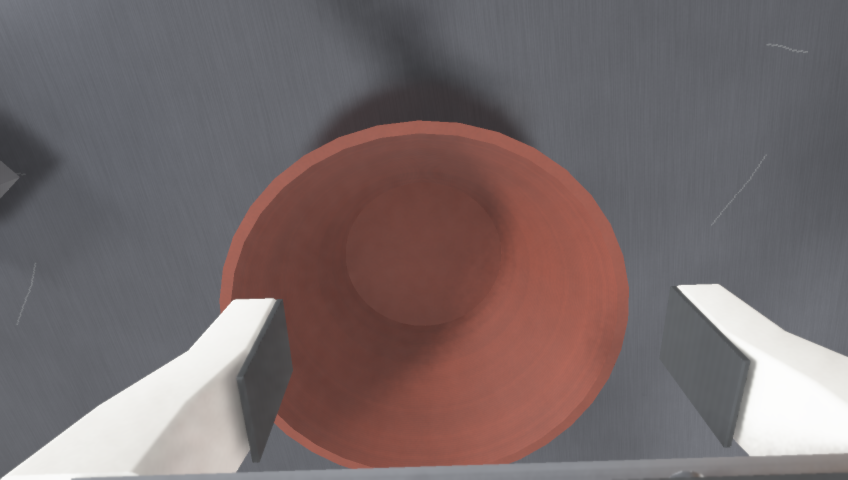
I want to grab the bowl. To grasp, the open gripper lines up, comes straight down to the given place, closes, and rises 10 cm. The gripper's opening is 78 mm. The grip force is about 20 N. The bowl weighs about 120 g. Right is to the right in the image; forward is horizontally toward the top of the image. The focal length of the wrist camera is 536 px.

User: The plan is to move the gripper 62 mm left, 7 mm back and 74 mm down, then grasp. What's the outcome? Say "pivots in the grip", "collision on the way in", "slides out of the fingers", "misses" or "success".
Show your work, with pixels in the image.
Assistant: Open fingertips: [156, 237] and [386, 230]
Their height above the table: 36 mm
Way in: clear.
The fingers overlap it by 21 mm from their tips.
Width at the pads: 24 mm
Once gripped, the pads press on it about 15° from head-on.
Weight: about 120 g
Center of mass: [424, 281], 57 mm horizontally from the middle of where it's gripped
That's more twist than the pads can resist.
Answer: pivots in the grip

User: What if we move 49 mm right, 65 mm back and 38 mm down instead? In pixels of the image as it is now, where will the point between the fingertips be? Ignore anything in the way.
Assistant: [610, 443]

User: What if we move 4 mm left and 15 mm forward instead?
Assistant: [457, 265]

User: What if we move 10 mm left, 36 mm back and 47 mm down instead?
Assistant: [424, 350]
